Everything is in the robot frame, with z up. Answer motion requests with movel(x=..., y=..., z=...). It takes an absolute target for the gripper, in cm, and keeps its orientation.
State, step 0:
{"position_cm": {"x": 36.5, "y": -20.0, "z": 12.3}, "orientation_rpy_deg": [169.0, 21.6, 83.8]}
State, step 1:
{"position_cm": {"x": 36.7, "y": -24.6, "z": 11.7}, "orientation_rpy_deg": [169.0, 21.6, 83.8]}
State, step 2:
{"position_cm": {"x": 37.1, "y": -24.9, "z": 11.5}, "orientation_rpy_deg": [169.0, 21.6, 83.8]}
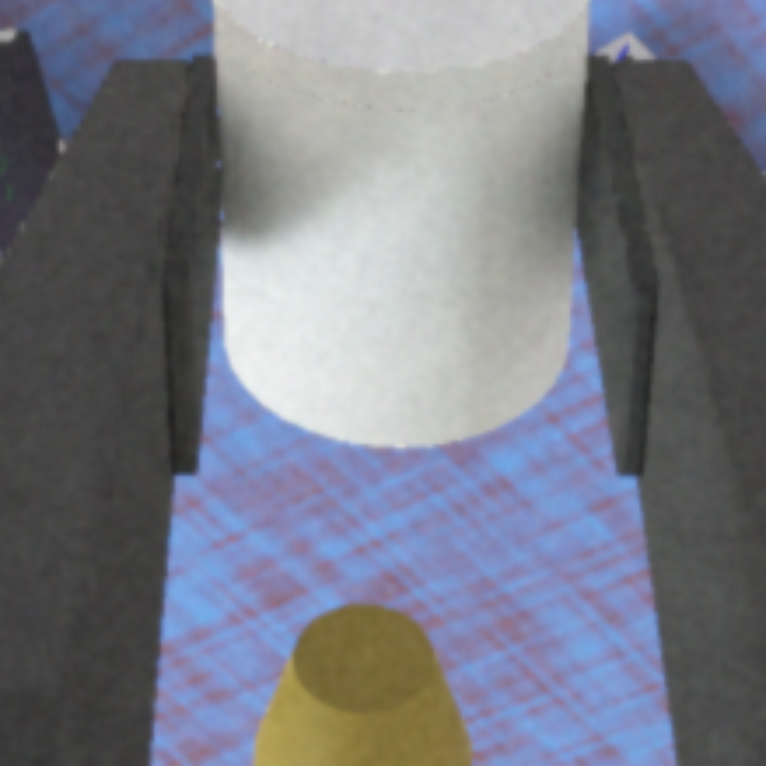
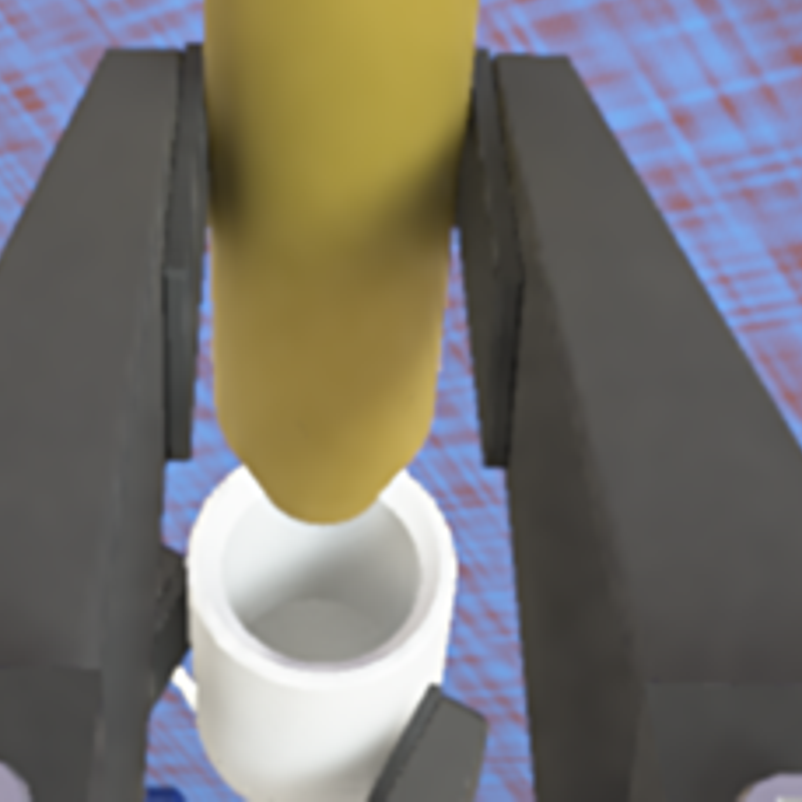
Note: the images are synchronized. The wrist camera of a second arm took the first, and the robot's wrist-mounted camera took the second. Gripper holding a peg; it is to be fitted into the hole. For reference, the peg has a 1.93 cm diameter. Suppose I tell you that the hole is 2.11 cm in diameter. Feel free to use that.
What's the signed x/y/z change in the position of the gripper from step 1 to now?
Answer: {"x": 0.4, "y": -0.3, "z": -0.2}
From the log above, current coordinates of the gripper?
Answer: {"x": 37.1, "y": -24.9, "z": 11.5}
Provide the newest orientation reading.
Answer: [169.0, 21.6, 83.8]
